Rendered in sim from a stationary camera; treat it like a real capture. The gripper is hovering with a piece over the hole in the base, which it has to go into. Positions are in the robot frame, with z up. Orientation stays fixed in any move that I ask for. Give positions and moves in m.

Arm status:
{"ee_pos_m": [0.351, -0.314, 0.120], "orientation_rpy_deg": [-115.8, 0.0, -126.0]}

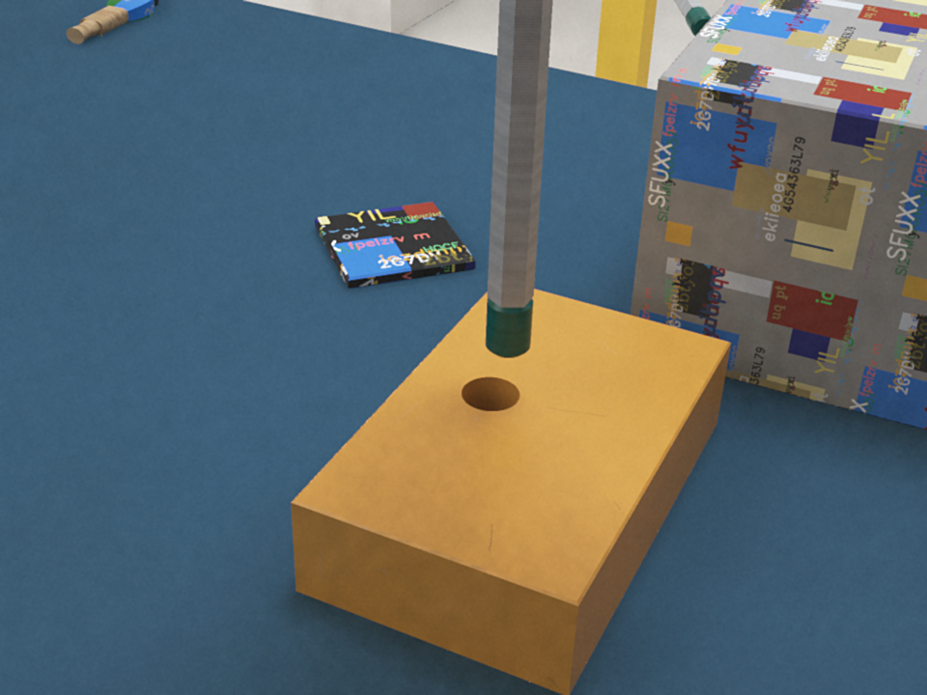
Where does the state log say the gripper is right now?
[0.351, -0.314, 0.120]

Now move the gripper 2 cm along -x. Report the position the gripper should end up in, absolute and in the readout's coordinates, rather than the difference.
[0.331, -0.314, 0.120]
